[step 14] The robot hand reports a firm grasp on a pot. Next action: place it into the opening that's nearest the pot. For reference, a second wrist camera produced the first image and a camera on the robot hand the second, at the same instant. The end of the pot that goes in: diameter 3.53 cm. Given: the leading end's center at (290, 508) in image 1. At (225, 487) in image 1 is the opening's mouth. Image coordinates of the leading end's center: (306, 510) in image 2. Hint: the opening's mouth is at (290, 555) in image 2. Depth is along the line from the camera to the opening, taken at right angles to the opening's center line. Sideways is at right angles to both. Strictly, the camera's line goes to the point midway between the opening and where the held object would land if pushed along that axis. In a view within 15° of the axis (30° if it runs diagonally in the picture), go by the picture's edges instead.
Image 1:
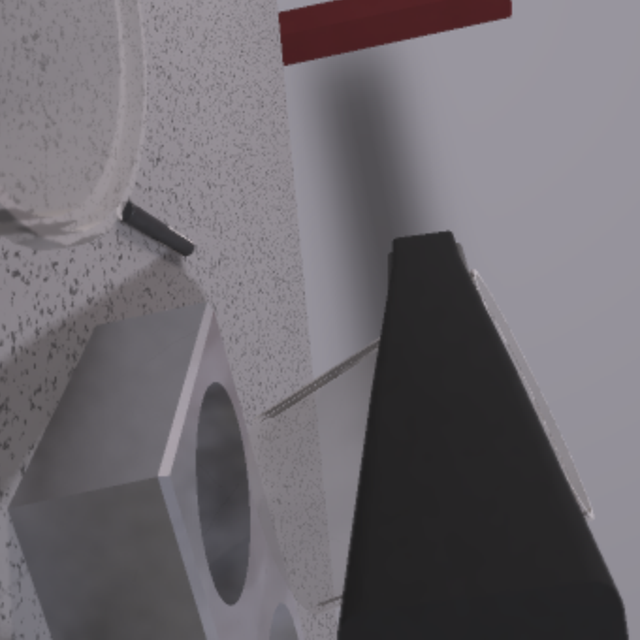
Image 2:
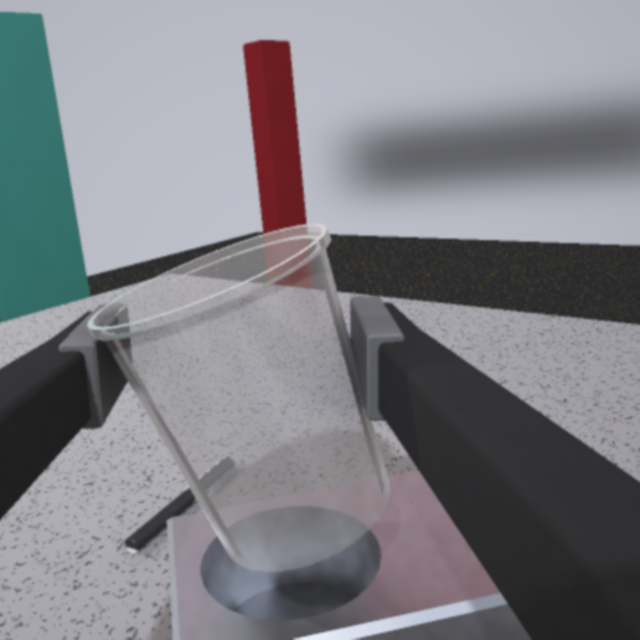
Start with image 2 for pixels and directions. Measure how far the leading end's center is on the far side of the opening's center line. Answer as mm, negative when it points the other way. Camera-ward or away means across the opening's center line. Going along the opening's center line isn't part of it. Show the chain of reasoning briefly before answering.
Image 2: leading end at (306, 510), opening at (290, 555)
Image 1: leading end at (290, 508), opening at (225, 487)
Let g be the gap along the axis, d the offset away from image 2's camera, and s the offset to the right in image 2
s ≈ 4.3 mm
In image 2 it looks 8.2 mm out along the axis: 0.82 g + 0.57 d - 0.01 s = 8.2
In image 1 it looks 5.9 mm across the axis (down is positive): -0.52 d + 0.85 s = 5.9
Solving: g = 13.1 mm, d = -4.3 mm
Final answer: -4.3
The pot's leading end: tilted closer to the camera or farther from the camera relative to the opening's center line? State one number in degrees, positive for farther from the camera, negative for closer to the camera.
-1
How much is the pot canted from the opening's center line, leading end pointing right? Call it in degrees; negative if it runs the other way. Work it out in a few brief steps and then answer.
Leading end at (306, 510)
50 mm back along its center line: (212, 285)
If it were straight, that would be at (281, 269)
The difference has a component of 69.8 px left
At about 5.35 px/mm, that's 69.8 / 5.35 = 13.0 mm
Its back end leans asin(13.0 / 50) = 15° that way, so its leading end points right
Final answer: 15
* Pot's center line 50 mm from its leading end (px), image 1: (518, 391)
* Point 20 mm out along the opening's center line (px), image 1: (322, 466)
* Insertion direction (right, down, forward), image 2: [0.10, 0.97, 0.22]
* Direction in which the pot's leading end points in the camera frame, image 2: [0.36, 0.91, 0.21]
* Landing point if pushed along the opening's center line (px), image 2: (312, 566)
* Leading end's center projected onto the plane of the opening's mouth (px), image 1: (226, 522)
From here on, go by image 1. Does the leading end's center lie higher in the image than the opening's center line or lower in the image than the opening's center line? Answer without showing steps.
Lower
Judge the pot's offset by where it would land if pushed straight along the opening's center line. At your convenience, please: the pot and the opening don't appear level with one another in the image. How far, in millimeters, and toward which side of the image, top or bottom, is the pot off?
Toward the bottom, 5.9 mm
